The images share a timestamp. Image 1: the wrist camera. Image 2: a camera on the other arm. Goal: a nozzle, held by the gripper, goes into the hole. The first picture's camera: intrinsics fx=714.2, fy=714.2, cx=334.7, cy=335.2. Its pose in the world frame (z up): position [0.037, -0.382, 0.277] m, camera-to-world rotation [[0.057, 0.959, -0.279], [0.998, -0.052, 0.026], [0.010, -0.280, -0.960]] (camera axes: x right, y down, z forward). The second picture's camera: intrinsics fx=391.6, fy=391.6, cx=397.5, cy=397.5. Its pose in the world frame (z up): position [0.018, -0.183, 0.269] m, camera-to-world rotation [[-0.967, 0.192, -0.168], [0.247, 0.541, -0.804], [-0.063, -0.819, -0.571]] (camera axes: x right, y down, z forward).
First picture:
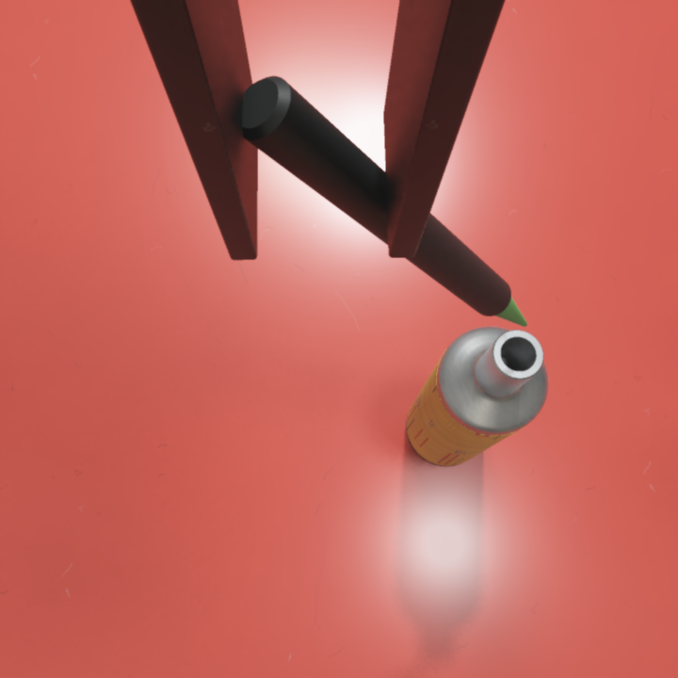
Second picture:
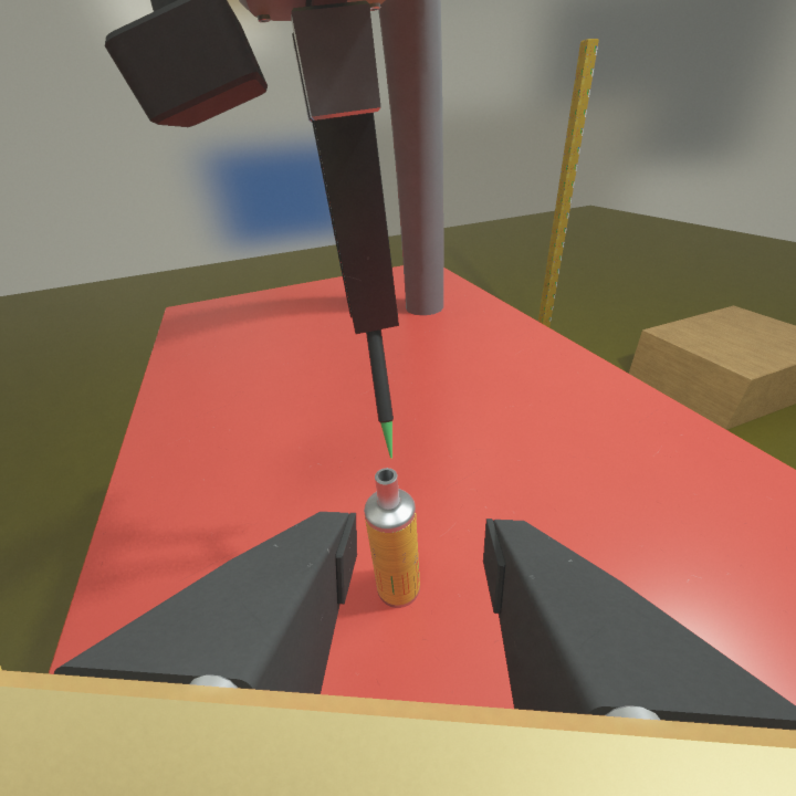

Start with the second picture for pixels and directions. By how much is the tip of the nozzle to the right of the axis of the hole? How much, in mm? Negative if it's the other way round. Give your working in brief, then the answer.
Bottom at [391, 458], hole at [385, 475]
Gap along the axis ≈ 11.0 mm
Pushed straight in, it lands at [392, 472]
Its miss has a component of 7.1 px to the right
Scale that way ≈ 1.82 px/mm
Offset = 7.1 / 1.82 = 3.9 mm
Answer: 3.9
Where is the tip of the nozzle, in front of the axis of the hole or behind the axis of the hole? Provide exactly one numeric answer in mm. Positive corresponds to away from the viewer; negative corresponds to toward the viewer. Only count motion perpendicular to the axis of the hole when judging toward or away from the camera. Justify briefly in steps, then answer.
The second picture: bottom at [391, 458], hole at [385, 475]
The first picture: bottom at [524, 324], hole at [518, 354]
Let g be the gap along the axis, d the offset away from the second picture's camera, and s the offset to the right in the second picture
s ≈ 3.9 mm
In the second picture it looks 8.7 mm out along the axis: 0.7 g + 0.72 d - 0.01 s = 8.7
In the first picture it looks 5.8 mm out along the axis: 0.36 g - 0.61 d + 0.71 s = 5.8
Solving: g = 10.9 mm, d = 1.5 mm
Answer: 1.5
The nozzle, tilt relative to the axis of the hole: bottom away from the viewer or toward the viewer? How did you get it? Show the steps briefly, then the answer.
If it were straight, the nozzle would be seen about 47° from end-on
It's seen about 80° from end-on
Its rear end leans 80 - 47 = 33° away from the viewer, so its bottom points toward the viewer
Answer: toward
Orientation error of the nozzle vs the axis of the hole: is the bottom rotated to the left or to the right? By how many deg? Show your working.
Bottom at [391, 458]
50 mm back along its center line: [378, 365]
If it were straight, that would be at [383, 379]
The difference has a component of 3.2 px to the left
At about 2.01 px/mm, that's 3.2 / 2.01 = 1.6 mm
Its rear end leans asin(1.6 / 50) = 2° that way, so its bottom points to the right
Answer: right, 2°
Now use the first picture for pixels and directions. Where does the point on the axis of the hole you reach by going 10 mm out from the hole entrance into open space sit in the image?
[529, 342]
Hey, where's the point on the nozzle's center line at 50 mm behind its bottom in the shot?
[428, 244]
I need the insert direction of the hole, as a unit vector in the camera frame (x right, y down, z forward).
[-0.01, 0.28, 0.96]
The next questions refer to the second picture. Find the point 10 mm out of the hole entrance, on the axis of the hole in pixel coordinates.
[384, 462]
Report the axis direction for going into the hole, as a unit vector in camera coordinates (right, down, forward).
[0.06, 0.82, 0.57]
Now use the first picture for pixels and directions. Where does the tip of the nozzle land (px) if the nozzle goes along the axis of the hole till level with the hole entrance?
[512, 337]
